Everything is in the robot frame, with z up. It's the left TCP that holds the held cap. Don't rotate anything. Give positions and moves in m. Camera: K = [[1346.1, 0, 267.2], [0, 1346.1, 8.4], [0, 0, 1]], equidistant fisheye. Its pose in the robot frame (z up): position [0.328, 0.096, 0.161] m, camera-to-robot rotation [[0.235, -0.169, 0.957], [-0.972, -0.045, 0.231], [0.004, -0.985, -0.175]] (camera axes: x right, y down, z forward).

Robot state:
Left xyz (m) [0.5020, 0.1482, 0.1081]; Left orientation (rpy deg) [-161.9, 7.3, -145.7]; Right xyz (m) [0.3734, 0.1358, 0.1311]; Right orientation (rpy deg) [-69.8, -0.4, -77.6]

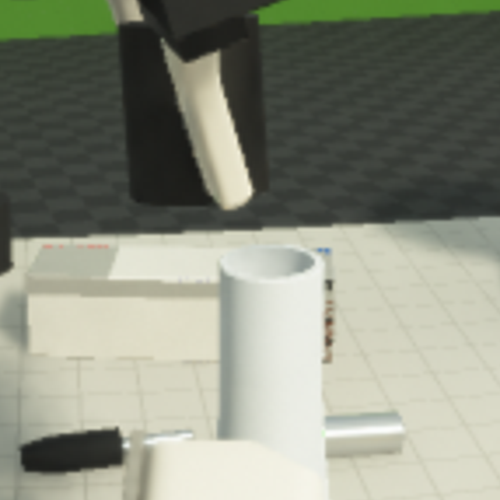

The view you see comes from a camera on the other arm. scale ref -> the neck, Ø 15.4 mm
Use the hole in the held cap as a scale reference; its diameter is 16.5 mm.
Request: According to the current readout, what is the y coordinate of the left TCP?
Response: 0.1482 m
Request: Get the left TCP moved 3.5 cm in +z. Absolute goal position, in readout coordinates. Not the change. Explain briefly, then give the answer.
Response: Now at [0.5020, 0.1482, 0.1081]
Move by [0.0000, 0.0000, 0.0350]
x: 0.5020 + 0.0000 = 0.5020
y: 0.1482 + 0.0000 = 0.1482
z: 0.1081 + 0.0350 = 0.1431
Answer: [0.5020, 0.1482, 0.1431]
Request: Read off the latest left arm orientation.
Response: [-161.9, 7.3, -145.7]
